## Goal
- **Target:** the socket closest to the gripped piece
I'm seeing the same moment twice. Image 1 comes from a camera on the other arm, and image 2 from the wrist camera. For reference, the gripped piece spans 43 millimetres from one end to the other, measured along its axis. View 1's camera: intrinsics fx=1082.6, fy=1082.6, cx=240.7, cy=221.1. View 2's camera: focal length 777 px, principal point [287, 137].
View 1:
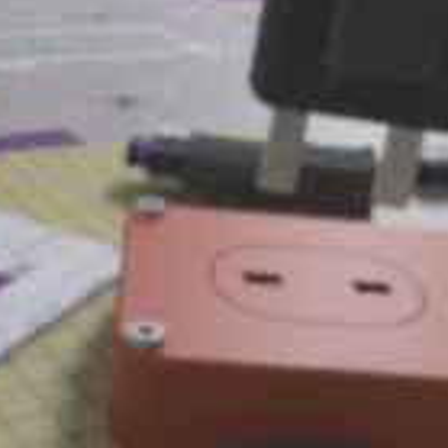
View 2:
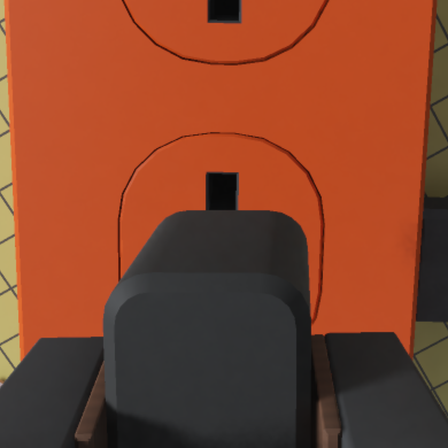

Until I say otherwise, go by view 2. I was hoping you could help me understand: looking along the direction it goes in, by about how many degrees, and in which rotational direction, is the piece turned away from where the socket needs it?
2° counterclockwise

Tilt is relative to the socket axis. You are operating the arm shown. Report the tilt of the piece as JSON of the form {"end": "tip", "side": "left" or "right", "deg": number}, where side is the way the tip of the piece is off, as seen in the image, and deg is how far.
{"end": "tip", "side": "right", "deg": 3}

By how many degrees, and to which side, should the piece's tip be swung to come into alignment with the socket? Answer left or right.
3 degrees, left

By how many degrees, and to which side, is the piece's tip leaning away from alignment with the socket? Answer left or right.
3 degrees, right

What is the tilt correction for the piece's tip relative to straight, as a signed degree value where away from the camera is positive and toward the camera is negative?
-3°

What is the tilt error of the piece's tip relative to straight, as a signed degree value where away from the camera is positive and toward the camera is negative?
+3°

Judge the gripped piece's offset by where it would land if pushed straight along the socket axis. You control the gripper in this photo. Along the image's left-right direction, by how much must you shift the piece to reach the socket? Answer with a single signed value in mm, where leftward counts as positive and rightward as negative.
+3.7 mm
